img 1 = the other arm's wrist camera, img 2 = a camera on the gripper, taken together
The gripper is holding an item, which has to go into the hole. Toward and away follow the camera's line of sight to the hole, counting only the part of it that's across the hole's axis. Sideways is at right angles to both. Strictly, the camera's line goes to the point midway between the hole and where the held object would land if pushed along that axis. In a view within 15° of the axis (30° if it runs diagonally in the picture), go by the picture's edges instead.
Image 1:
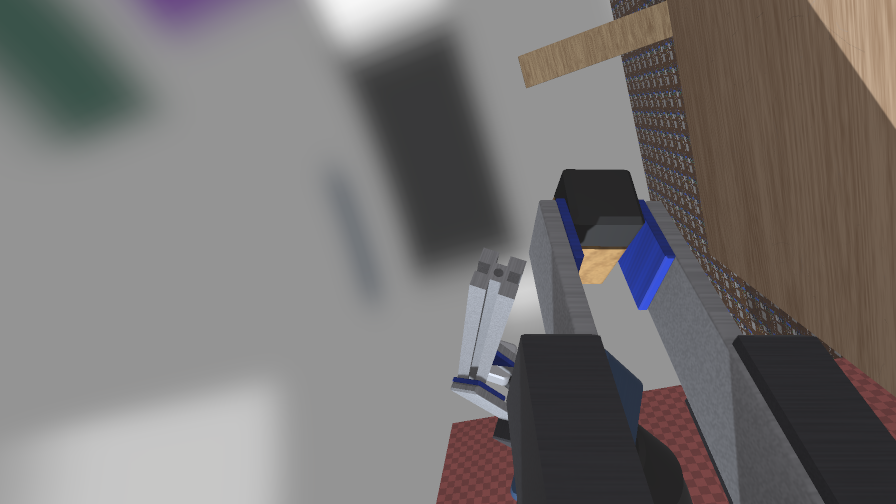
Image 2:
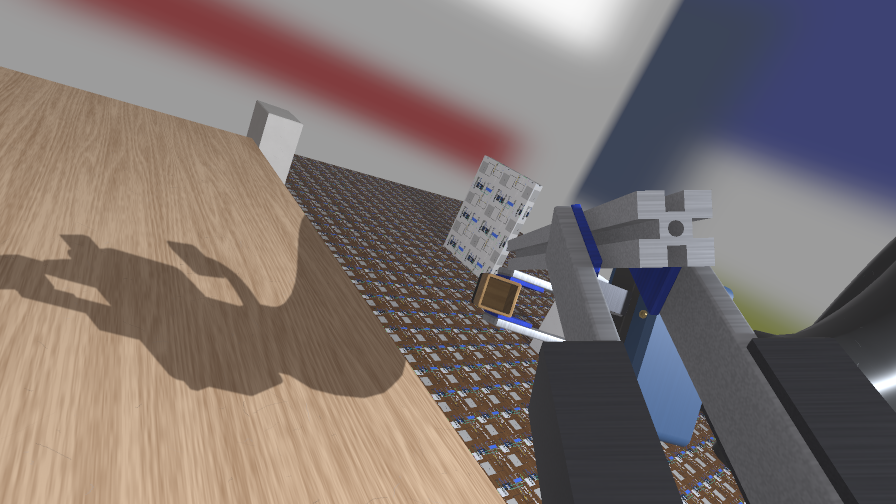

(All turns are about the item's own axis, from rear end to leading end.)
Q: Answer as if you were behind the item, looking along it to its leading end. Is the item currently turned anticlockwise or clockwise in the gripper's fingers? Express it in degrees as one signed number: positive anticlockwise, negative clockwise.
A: 0
